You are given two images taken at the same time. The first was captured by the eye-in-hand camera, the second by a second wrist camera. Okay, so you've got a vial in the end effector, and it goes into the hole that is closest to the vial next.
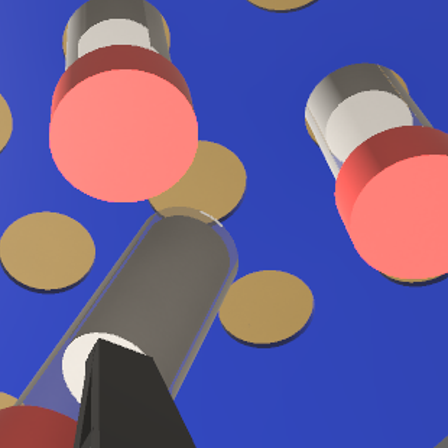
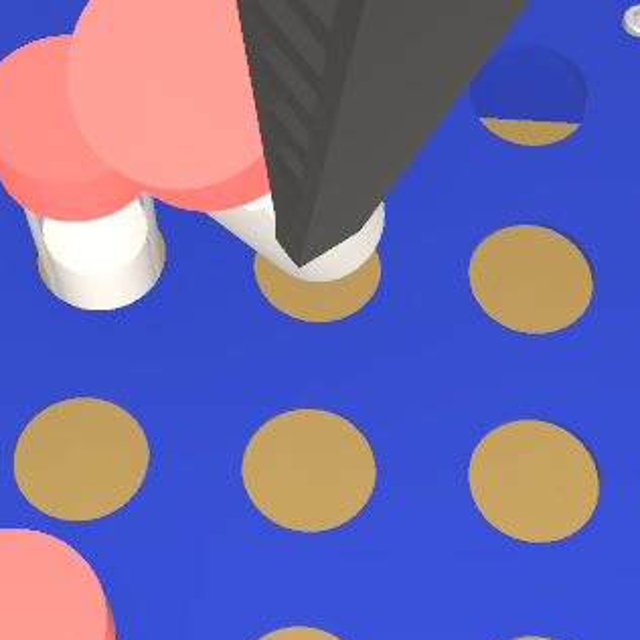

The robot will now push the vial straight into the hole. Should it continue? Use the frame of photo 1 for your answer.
Not yet. Swing the vial's rear end 22 degrees right and 7 degrees away from the camera, pivoting on its leading end. Shift the vial 4.0 mm right and 0.9 mm toward the camera. Then push it straight in.

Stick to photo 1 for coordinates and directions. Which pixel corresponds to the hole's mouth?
[196, 185]

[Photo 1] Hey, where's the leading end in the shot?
[189, 250]

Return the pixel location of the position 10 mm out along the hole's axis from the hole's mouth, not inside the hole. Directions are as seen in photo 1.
[201, 209]

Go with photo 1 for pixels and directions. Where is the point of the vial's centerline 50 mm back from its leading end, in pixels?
[95, 406]

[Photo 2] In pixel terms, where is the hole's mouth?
[317, 264]

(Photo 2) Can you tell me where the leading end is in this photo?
[320, 217]

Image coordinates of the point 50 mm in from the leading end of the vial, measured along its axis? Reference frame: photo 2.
[246, 137]

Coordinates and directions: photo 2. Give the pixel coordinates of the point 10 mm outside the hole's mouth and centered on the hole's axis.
[320, 236]

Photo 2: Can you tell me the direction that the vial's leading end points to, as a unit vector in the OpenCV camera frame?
[0.17, 0.00, 0.99]

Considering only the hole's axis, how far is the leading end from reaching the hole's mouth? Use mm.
23.2 mm

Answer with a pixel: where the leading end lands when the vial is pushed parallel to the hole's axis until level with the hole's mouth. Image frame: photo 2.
[315, 285]

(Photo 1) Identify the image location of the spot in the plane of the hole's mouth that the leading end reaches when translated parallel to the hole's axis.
[178, 192]

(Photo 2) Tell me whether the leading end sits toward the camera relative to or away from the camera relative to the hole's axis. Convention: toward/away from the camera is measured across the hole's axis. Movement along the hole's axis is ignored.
Toward

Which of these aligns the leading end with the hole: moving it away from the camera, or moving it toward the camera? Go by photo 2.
Away
